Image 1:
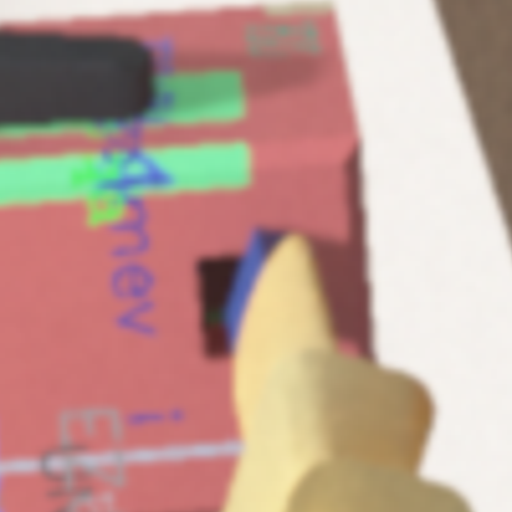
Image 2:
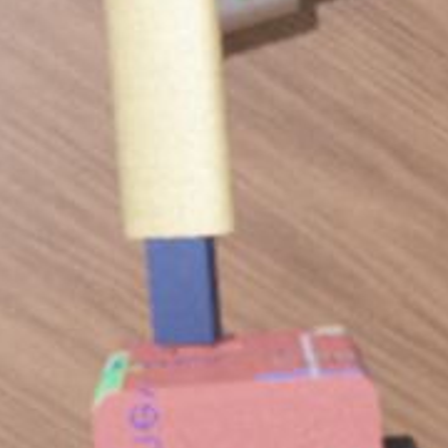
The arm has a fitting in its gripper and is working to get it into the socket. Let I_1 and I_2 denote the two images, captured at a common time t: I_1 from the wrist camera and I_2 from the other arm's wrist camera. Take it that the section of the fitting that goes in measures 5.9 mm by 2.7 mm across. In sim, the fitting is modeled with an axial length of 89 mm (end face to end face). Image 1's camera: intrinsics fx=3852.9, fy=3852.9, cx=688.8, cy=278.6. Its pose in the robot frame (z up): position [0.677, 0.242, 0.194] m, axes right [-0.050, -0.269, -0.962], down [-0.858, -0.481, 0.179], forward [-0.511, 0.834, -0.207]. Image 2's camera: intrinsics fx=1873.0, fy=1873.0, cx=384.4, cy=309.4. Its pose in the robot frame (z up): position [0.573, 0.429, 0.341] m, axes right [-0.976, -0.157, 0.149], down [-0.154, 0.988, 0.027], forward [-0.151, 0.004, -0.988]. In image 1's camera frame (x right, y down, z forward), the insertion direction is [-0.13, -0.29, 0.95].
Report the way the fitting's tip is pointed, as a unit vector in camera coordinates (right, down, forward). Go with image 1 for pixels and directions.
[-0.17, -0.28, 0.95]
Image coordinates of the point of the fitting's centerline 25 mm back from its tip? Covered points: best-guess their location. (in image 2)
(165, 63)
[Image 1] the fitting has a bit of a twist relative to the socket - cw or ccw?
cw
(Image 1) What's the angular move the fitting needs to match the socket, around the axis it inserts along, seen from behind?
21 degrees counterclockwise
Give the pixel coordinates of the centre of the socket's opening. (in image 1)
(226, 307)
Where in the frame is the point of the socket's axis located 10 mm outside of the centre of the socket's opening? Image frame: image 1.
(229, 359)
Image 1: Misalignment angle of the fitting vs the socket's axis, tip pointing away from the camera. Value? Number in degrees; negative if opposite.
0
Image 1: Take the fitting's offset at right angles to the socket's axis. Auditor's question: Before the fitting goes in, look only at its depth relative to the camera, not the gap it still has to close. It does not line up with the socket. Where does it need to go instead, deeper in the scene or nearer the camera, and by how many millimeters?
Deeper in the scene, 1.8 mm
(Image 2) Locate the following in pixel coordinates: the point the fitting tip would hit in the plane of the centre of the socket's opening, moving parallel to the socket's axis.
(188, 346)
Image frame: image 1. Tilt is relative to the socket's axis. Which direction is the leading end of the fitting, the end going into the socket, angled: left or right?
left
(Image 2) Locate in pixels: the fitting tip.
(188, 341)
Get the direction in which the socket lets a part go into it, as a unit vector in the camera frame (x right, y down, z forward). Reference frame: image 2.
[0.06, 0.99, 0.16]
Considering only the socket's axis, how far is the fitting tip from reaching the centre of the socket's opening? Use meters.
0.0004 m
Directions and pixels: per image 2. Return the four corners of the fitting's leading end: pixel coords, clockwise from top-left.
(152, 345), (164, 340), (224, 338), (213, 343)
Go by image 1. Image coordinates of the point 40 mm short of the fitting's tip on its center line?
(315, 505)
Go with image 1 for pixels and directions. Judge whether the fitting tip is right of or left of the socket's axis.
Right
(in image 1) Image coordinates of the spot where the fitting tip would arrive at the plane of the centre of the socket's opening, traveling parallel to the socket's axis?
(261, 274)
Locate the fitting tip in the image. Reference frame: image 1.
(261, 276)
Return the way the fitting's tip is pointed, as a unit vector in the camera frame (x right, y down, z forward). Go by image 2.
[0.07, 0.99, 0.12]
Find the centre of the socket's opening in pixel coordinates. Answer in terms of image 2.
(209, 349)
